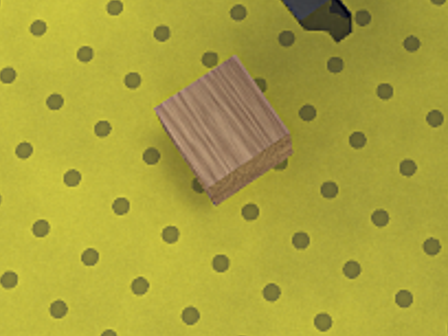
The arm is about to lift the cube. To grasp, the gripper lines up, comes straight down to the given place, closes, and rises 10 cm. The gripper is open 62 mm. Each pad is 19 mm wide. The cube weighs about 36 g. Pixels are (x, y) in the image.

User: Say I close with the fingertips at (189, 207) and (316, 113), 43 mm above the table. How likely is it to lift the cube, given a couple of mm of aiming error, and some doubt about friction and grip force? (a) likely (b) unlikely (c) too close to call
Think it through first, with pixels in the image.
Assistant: Way in: clear.
Between the pads: nothing. They close 4 mm short of it.
Answer: b
